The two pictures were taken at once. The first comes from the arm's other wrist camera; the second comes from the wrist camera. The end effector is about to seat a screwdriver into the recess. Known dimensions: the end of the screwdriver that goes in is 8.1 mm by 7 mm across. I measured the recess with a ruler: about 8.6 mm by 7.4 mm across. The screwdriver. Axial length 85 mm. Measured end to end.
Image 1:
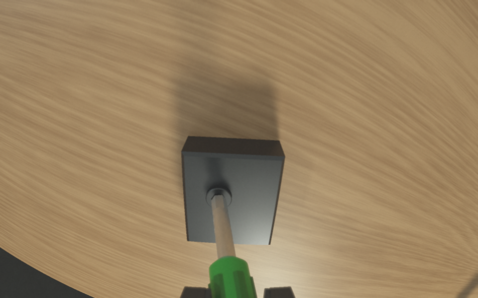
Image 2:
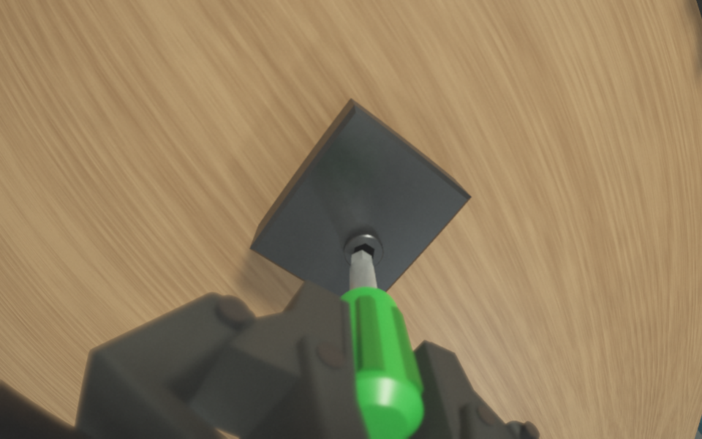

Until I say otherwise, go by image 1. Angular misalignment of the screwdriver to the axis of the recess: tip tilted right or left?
left

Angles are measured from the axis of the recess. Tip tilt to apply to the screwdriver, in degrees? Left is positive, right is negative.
-9°

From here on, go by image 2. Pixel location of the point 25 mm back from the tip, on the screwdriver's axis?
(363,287)

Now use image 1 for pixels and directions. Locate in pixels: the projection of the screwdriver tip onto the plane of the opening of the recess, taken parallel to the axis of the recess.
(218,196)

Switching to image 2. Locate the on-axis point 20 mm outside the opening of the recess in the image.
(369,283)

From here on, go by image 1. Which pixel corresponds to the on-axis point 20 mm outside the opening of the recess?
(216,223)

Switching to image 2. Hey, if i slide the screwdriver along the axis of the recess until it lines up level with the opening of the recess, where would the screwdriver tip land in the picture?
(360,256)

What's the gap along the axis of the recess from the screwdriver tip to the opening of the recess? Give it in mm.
3 mm

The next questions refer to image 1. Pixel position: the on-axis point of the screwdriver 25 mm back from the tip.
(223,234)

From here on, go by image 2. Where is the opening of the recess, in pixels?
(363,253)

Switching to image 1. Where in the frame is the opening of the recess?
(218,199)

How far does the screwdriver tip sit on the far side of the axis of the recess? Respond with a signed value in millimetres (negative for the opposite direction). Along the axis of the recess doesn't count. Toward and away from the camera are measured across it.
-2

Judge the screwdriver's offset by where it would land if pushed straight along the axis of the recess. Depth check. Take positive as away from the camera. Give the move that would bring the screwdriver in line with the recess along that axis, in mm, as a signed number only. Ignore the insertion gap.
+2

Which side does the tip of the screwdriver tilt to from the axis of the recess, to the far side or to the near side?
near side

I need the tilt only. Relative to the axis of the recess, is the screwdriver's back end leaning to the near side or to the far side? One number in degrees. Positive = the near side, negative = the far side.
-6

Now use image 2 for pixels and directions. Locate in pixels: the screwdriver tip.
(361,260)

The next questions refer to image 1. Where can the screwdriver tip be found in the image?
(218,199)

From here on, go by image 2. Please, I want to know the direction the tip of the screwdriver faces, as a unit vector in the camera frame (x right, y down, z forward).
[0.00, -0.23, 0.97]

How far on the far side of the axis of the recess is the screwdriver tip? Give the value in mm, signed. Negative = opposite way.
1
